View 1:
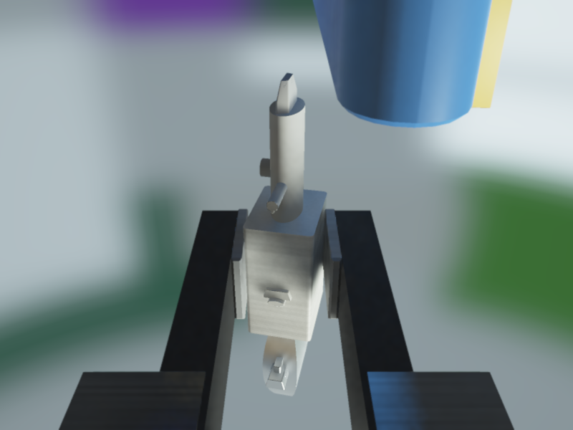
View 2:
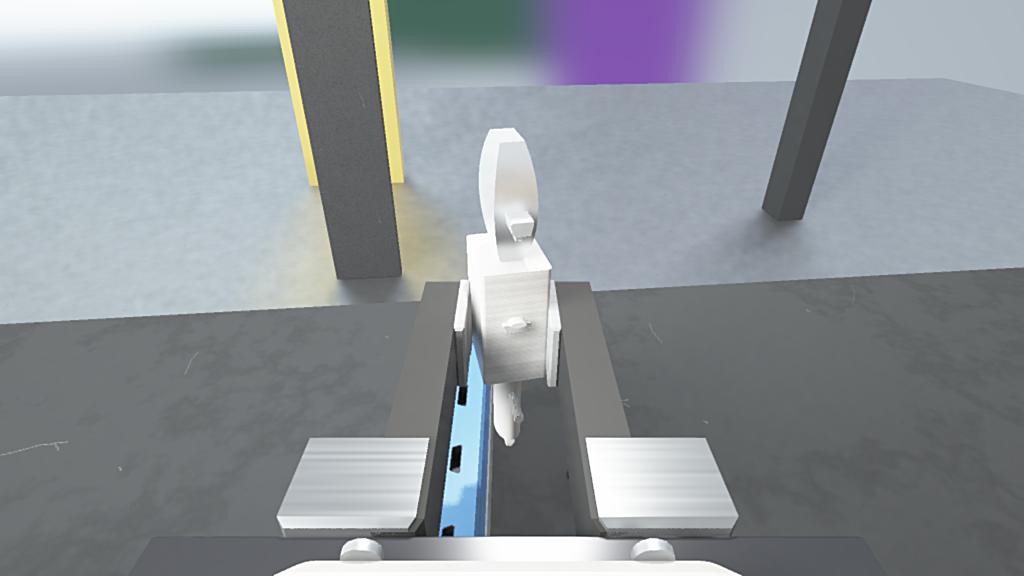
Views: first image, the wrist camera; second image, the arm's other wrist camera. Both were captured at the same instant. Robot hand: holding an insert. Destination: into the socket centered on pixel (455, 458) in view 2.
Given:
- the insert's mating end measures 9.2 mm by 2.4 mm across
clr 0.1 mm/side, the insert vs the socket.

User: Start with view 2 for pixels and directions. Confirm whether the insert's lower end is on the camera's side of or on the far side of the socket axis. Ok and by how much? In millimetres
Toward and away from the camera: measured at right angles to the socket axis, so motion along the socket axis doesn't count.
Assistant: far side, 2 mm
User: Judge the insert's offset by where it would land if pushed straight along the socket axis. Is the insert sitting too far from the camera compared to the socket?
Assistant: Yes
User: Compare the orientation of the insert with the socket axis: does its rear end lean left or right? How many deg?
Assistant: 0.0°
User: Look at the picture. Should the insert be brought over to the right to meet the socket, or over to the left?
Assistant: left
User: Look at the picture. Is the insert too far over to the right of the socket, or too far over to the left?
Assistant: right
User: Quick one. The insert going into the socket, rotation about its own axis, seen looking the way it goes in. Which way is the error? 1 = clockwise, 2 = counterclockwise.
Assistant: 2
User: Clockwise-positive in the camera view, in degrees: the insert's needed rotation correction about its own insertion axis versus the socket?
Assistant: 12.2°
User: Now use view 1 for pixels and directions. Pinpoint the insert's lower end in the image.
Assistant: [287, 76]
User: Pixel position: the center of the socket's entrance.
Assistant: [365, 56]
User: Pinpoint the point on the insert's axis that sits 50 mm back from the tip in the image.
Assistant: [287, 287]
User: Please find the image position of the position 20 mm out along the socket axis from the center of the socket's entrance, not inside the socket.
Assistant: [357, 159]
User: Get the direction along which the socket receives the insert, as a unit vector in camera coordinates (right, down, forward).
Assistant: [0.00, -0.86, -0.52]
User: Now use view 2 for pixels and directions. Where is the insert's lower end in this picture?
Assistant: [507, 438]
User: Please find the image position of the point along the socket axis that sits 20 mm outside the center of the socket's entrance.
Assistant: [451, 403]
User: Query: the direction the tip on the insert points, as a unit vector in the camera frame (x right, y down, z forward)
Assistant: [0.00, 0.86, 0.52]
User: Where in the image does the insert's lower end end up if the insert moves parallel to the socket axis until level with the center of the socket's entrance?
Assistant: [507, 450]
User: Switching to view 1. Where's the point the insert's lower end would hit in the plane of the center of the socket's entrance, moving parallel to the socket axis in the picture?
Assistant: [287, 52]
